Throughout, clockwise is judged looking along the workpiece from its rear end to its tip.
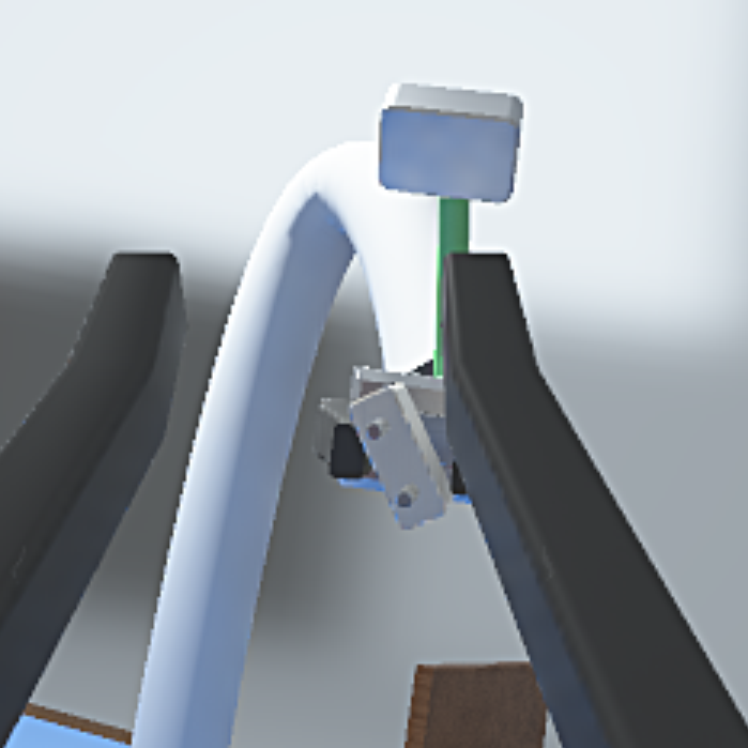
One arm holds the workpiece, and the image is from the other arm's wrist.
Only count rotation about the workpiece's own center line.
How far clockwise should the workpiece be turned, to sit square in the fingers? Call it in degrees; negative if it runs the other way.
-32

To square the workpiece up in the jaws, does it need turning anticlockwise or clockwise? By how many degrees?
Anticlockwise, 32°
